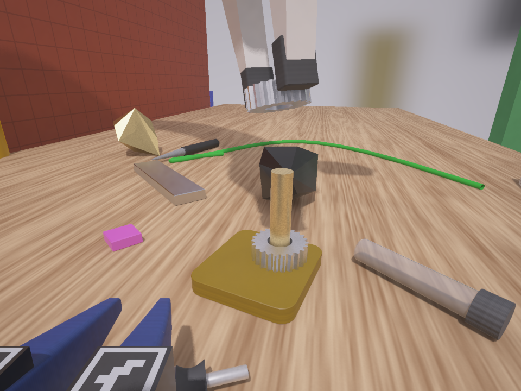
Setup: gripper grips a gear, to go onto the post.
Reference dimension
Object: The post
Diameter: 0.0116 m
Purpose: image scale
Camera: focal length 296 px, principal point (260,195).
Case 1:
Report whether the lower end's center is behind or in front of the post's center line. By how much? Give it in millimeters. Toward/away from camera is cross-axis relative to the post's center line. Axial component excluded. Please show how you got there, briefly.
Lower end at (278,107), post at (282,171)
Gap along the axis ≈ 31.2 mm
Pushed straight on, it lands at (277,167)
Its miss has a component of 3.4 px away from the viewer
Scale that way ≈ 0.53 px/mm
Offset = 3.4 / 0.53 = 6.4 mm
So: 6.4 mm behind
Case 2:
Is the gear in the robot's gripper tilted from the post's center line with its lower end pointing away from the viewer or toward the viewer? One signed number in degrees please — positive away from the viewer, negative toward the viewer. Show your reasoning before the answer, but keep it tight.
If it were straight, the gear would be seen about 85° from end-on
It's seen about 97° from end-on
Its upper end leans 97 - 85 = 12° away from the viewer, so its lower end points toward the viewer
So: -12
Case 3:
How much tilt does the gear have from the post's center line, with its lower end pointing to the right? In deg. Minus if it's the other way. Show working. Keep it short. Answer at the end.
Lower end at (278,107)
10 mm back along its center line: (276,86)
If it were straight, that would be at (279,86)
The difference has a component of 3.2 px to the left
At about 2.03 px/mm, that's 3.2 / 2.03 = 1.6 mm
Its upper end leans asin(1.6 / 10) = 9° that way, so its lower end points to the right
So: +9
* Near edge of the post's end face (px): (282,174)
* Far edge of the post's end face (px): (282,168)
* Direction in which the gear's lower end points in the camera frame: [0.14, 0.98, 0.15]
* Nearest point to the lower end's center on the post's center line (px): (284,108)
